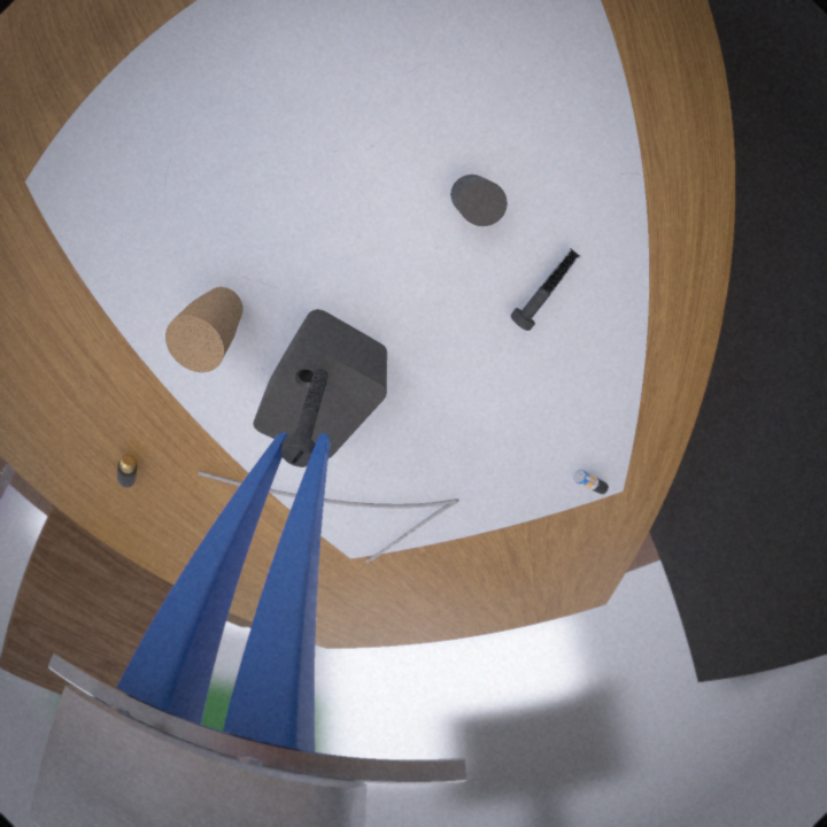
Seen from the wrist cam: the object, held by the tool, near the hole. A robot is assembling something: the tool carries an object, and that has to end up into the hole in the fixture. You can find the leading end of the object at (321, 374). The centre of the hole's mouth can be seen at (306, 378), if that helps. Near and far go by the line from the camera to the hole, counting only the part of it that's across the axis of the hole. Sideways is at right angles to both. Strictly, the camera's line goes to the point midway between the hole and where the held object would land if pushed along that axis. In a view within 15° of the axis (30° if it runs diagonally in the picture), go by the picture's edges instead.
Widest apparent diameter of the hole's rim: 16 px
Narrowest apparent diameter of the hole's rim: 13 px
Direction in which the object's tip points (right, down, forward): [0.00, -0.70, 0.71]
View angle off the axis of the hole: 40 degrees
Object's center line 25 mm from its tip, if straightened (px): (313, 407)
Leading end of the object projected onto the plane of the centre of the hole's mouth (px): (321, 374)

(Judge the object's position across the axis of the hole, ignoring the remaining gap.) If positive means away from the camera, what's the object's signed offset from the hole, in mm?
-5.3 mm

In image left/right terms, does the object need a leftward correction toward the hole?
Yes

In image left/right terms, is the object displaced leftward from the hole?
No
